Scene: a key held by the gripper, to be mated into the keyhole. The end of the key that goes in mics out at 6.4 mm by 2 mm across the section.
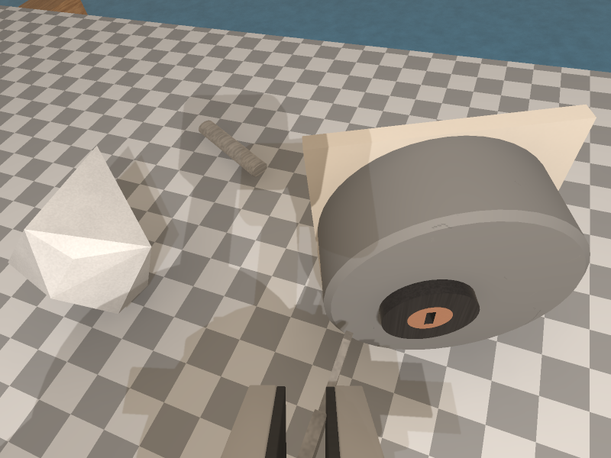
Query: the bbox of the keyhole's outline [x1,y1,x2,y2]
[423, 311, 436, 324]
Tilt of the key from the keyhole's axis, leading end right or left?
right
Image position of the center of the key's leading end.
(349, 332)
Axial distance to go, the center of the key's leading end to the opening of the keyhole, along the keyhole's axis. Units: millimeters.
2.5 mm
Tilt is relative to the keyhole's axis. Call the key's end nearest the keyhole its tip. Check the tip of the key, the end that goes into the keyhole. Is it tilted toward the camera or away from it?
Toward the camera
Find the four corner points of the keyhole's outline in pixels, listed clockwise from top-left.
(426, 312), (436, 311), (432, 323), (423, 324)
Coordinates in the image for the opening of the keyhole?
(429, 318)
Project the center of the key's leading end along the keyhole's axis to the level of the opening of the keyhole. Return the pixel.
(348, 324)
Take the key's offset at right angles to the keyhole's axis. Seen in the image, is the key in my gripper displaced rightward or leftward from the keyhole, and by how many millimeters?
Leftward, 22.1 mm
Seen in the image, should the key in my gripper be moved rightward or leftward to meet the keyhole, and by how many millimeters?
Rightward, 22.1 mm
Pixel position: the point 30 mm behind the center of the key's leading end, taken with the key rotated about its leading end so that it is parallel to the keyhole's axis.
(364, 455)
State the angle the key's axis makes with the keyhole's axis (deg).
25°
